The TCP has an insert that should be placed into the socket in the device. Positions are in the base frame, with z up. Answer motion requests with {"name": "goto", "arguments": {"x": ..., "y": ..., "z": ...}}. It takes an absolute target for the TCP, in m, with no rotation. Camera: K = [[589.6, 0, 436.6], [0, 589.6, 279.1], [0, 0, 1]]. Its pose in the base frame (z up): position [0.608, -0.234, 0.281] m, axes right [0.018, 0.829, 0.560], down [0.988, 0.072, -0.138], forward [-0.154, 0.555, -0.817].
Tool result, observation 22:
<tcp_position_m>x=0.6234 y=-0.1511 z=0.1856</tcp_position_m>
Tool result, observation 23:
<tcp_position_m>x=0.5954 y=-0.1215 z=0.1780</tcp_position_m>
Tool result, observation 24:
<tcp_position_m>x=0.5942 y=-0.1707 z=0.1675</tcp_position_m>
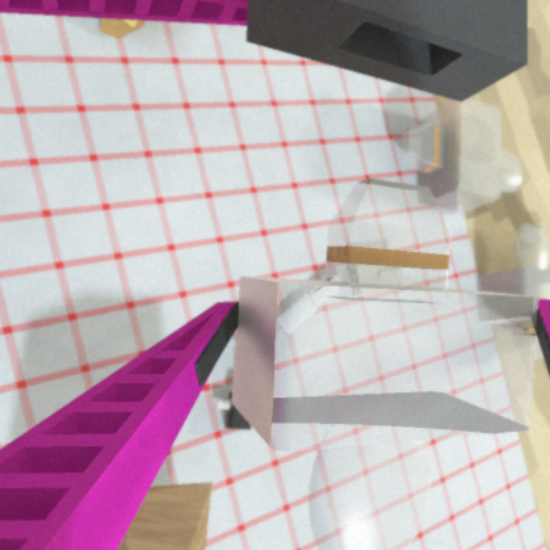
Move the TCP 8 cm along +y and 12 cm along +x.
{"name": "goto", "arguments": {"x": 0.7142, "y": -0.0907, "z": 0.1675}}

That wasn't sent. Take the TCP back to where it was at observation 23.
{"name": "goto", "arguments": {"x": 0.5954, "y": -0.1215, "z": 0.1780}}
